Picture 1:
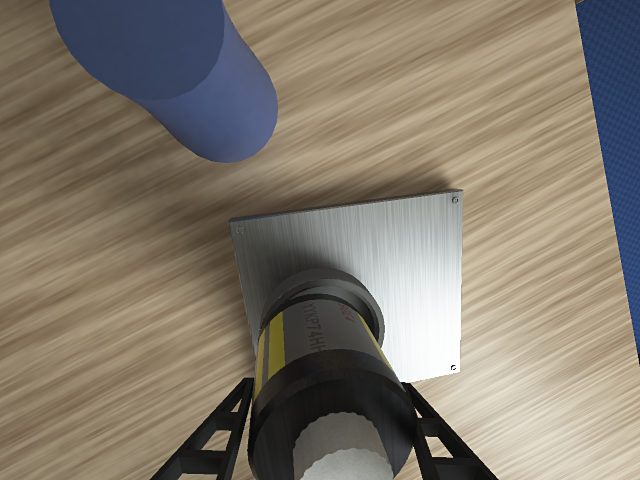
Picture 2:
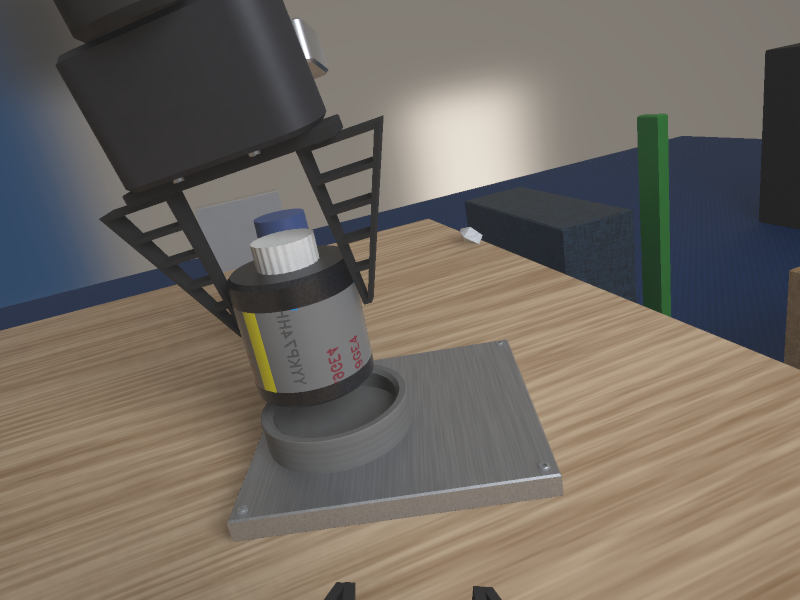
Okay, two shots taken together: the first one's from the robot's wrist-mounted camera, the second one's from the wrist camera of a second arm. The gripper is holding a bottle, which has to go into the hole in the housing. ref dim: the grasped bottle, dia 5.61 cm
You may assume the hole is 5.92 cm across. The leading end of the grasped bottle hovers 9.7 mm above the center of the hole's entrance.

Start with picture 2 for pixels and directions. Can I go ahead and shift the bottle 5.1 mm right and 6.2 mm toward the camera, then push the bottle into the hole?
Yes. It's already straight, so go ahead.
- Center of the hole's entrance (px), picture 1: (323, 338)
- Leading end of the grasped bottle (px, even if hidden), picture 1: (313, 342)
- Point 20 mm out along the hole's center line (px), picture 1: (330, 361)
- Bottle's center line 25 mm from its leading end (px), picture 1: (321, 376)
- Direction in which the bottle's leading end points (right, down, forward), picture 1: [-0.15, -0.24, 0.96]
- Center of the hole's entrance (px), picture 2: (333, 398)
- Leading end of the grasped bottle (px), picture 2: (317, 378)
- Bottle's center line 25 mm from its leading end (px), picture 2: (305, 330)
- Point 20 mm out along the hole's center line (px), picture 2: (324, 361)
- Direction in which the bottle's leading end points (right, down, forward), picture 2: [0.17, 0.92, 0.35]
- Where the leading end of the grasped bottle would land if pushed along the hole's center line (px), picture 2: (321, 395)
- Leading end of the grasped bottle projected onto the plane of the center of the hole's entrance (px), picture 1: (311, 332)
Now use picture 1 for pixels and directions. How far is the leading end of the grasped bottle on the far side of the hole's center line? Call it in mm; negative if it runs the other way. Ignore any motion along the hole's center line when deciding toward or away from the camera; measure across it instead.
-5.5
